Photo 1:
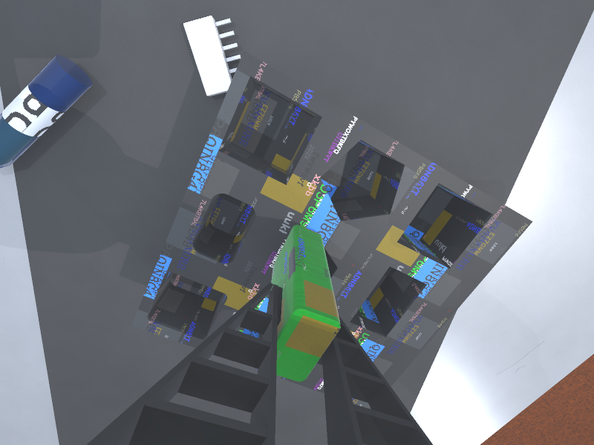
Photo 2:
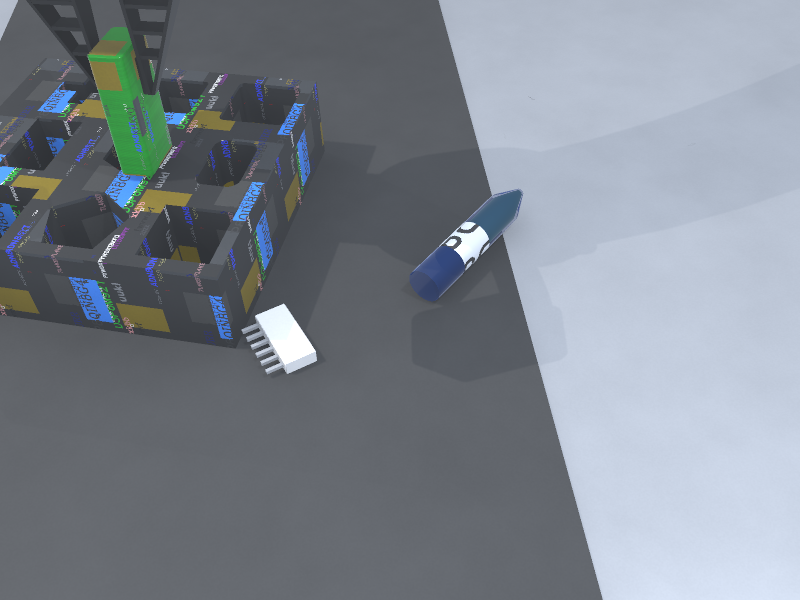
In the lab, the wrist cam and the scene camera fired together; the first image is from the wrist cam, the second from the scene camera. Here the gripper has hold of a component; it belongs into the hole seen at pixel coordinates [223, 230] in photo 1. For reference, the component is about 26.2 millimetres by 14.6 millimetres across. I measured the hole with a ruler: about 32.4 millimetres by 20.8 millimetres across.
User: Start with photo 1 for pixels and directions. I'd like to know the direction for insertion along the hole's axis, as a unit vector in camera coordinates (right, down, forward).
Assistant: [-0.04, -0.36, 0.93]

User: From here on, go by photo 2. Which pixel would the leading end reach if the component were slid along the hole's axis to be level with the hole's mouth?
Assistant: [149, 163]

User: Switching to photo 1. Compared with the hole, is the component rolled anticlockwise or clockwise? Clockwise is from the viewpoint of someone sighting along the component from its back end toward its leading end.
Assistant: anticlockwise

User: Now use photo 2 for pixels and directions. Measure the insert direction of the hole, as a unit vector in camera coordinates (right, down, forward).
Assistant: [0.04, 0.69, 0.72]

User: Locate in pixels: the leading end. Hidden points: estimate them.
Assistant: [148, 159]

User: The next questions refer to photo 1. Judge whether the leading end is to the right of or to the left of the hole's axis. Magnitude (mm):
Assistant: 34.8 mm right

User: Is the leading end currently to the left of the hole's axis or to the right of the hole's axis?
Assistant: right

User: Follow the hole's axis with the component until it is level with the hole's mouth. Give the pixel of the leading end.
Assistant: [296, 250]

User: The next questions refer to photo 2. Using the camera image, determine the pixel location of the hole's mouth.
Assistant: [226, 162]

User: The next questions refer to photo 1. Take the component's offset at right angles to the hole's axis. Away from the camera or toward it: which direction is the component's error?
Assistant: Away from the camera.

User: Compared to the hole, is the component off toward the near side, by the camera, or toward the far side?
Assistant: Toward the far side, 3.6 mm.

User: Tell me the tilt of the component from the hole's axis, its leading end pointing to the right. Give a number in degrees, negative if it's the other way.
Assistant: 1

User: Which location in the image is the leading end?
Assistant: [297, 252]

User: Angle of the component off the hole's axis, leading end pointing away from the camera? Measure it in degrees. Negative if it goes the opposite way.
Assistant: -3

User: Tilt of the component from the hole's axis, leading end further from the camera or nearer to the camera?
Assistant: nearer

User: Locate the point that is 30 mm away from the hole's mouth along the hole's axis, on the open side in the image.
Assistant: [207, 262]

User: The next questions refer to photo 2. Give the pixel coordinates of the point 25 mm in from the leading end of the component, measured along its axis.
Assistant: [134, 109]

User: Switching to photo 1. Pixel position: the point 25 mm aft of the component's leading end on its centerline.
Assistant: [298, 284]

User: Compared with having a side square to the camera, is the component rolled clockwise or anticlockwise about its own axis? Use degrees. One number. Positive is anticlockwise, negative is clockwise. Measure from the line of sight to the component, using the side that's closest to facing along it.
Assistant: -27

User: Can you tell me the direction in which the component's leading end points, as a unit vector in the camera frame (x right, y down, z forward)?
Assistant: [-0.02, -0.40, 0.91]

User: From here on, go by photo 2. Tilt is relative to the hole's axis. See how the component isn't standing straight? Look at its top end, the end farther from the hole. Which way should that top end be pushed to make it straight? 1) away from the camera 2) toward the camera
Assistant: 2

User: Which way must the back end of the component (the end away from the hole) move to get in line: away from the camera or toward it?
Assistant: Toward it

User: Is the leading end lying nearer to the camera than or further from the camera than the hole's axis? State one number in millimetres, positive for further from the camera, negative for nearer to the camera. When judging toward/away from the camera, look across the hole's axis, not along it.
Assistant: 12.3

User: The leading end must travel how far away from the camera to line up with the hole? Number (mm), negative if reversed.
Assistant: -12.3
